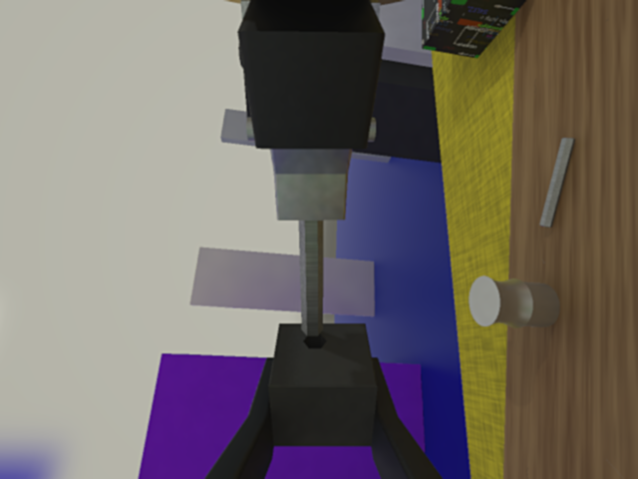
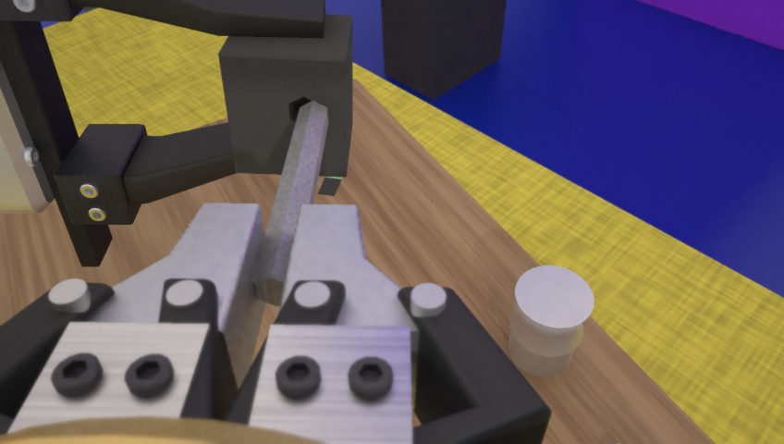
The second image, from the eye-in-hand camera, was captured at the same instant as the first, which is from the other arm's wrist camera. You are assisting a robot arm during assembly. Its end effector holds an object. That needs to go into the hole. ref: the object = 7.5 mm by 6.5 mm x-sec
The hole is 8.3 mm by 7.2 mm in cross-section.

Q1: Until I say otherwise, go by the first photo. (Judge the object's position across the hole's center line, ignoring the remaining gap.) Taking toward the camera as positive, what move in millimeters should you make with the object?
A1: 3 mm
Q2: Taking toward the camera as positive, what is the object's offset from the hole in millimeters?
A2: -3 mm
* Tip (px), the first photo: x=312, y=330
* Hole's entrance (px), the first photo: x=315, y=341
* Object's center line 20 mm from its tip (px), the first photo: x=311, y=281
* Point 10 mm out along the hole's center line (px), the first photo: x=314, y=317
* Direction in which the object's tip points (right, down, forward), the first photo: [0.00, 0.90, 0.43]
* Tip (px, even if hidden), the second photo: x=314, y=113
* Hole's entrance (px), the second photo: x=304, y=112
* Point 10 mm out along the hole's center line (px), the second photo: x=298, y=133
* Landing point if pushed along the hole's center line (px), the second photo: x=315, y=109
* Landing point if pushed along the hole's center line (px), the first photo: x=312, y=335
